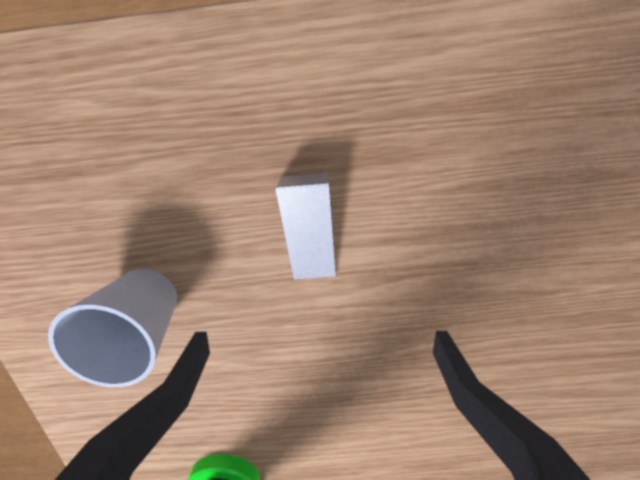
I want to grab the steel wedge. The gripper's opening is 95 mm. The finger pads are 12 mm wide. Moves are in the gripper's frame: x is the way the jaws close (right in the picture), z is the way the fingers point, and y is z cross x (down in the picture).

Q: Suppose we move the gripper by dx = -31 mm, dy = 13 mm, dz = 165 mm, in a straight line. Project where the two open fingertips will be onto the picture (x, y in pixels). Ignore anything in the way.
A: (230, 227) and (339, 227)

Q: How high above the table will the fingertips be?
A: 6 mm

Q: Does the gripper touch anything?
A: No.
